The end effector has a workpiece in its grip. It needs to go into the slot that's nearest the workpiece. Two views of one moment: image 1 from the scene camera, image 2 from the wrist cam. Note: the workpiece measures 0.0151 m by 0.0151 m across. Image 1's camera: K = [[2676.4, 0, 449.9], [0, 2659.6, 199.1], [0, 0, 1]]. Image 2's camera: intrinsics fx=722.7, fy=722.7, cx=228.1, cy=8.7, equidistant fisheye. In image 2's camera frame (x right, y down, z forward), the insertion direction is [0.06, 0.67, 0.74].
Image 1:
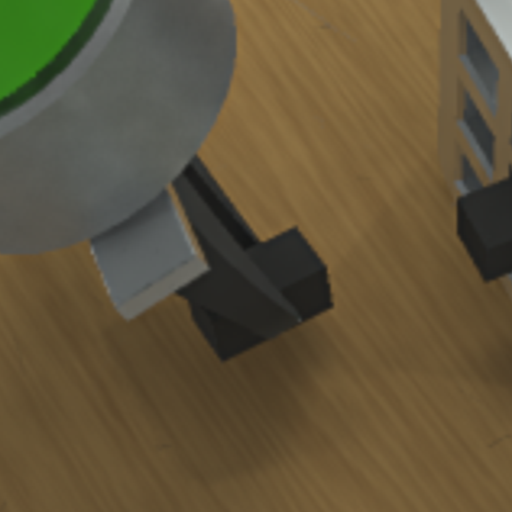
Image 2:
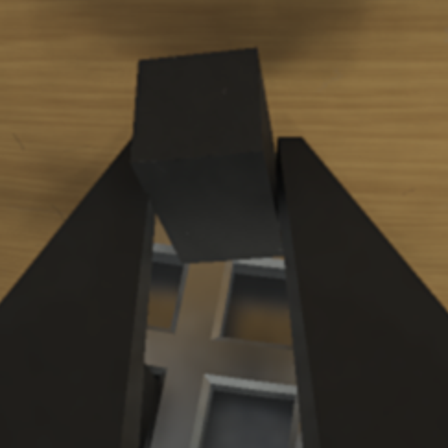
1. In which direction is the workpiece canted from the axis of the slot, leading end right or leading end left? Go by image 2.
Right
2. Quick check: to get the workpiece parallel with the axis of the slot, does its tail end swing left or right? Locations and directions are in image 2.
Right
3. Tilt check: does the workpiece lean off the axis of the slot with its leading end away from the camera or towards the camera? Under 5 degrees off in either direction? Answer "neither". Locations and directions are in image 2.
neither
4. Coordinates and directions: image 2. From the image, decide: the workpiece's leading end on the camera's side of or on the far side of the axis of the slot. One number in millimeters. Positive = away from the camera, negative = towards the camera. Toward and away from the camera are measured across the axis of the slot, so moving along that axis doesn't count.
-0.8
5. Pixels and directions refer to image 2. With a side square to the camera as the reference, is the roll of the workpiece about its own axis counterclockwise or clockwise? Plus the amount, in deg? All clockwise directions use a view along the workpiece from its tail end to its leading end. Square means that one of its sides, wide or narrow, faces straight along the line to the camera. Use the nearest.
Clockwise, 14.4 degrees
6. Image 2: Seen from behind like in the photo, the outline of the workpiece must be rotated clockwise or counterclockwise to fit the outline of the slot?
clockwise
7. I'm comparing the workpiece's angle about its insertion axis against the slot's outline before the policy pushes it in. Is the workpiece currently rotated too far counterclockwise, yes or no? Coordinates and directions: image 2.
Yes.
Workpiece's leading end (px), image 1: (315, 266)
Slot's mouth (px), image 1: (472, 190)
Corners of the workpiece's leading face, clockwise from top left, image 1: (296, 225), (326, 266), (333, 307), (303, 266)
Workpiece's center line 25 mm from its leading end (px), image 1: (220, 312)
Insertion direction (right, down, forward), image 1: [0.90, -0.36, 0.24]
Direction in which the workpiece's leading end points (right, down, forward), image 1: [0.86, -0.42, 0.29]
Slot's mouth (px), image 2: (266, 301)
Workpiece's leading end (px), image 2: (231, 215)
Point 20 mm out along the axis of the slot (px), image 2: (264, 265)
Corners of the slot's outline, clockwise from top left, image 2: (232, 259), (312, 268), (302, 344), (218, 334)
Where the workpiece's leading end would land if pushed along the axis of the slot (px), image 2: (244, 307)
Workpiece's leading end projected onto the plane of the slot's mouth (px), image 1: (480, 200)
